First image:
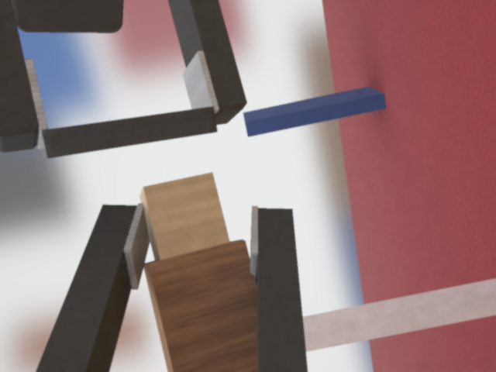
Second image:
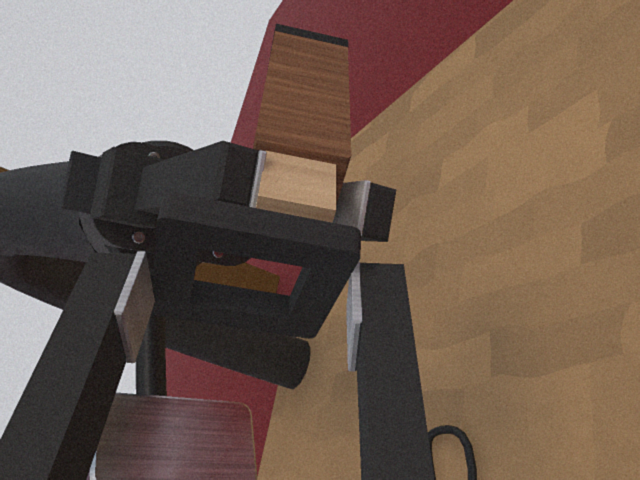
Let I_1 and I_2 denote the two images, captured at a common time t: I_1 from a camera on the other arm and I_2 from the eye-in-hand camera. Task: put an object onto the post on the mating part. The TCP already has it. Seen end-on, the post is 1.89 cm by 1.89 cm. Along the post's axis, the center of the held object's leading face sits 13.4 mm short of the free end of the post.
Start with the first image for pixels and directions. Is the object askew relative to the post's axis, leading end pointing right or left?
Left
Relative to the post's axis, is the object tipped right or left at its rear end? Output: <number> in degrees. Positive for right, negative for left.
3.2
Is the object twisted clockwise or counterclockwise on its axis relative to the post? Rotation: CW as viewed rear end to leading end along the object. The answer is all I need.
Clockwise
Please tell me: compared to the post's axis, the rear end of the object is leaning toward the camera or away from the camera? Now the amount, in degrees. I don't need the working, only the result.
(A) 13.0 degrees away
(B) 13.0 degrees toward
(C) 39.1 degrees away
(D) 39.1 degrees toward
B
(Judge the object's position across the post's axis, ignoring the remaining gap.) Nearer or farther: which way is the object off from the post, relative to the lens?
Nearer
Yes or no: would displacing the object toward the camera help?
No
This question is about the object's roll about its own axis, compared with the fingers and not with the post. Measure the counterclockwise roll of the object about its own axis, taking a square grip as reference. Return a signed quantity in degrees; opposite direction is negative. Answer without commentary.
-12.7
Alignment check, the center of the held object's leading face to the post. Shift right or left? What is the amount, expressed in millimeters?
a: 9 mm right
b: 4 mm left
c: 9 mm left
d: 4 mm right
a
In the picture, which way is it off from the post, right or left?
left
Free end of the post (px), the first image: [174, 184]
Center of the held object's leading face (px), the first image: [133, 145]
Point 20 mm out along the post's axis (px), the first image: [158, 117]
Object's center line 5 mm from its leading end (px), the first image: [130, 127]
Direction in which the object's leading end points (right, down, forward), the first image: [0.15, 0.98, 0.12]
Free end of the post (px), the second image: [290, 232]
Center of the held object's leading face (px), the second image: [250, 262]
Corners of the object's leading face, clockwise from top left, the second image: [163, 189], [363, 227], [315, 316], [156, 291]
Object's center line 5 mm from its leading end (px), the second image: [247, 280]
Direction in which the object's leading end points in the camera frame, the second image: [0.04, -0.81, 0.58]
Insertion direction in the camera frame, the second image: [0.02, -0.66, 0.75]
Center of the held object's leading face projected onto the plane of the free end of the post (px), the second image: [256, 225]
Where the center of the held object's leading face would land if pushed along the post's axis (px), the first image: [144, 191]
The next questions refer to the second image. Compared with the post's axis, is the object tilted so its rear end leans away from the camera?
Yes
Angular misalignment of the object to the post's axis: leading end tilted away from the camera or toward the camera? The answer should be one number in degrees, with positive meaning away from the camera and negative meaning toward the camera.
-13.3
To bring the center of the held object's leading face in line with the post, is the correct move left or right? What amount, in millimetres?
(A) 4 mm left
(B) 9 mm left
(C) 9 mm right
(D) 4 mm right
C
